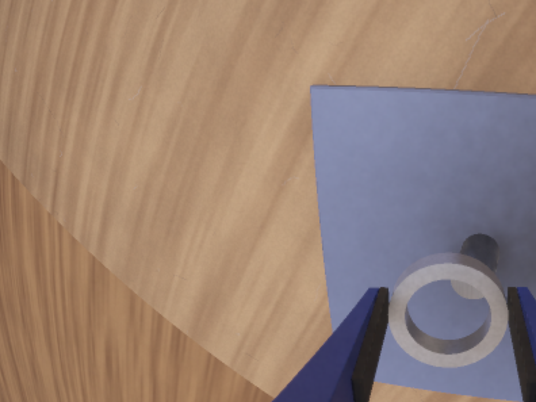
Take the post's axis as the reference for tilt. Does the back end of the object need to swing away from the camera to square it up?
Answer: Yes
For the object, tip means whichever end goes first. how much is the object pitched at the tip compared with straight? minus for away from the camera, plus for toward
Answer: -9°
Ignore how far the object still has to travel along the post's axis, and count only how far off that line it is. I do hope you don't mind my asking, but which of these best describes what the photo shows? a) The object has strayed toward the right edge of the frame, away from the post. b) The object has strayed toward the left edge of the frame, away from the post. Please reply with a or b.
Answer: b
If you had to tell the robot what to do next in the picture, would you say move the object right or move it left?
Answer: I'd say move it right.
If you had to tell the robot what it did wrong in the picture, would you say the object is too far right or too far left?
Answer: I'd say it's too far left.
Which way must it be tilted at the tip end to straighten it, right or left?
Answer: right
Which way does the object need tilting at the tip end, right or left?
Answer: Right
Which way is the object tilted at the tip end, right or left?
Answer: Left
